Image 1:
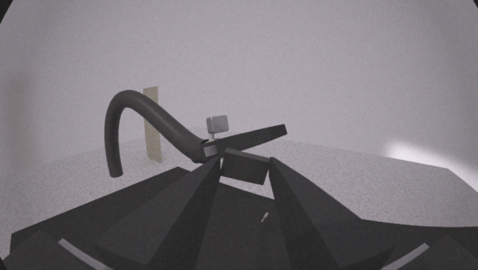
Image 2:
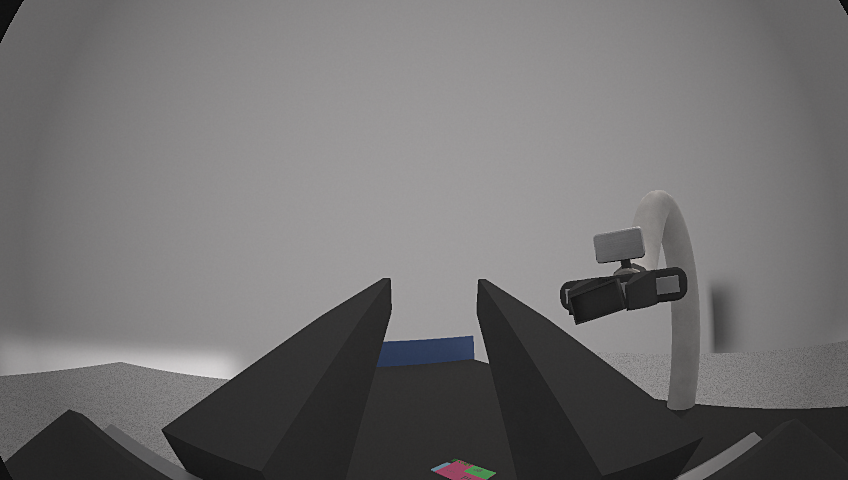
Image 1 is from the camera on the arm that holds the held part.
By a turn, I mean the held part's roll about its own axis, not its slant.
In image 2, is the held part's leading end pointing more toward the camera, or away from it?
Toward
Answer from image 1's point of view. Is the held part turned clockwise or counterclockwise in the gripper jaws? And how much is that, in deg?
13° clockwise
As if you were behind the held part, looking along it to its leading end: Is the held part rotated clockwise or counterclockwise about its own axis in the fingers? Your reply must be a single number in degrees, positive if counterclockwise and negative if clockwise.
-13
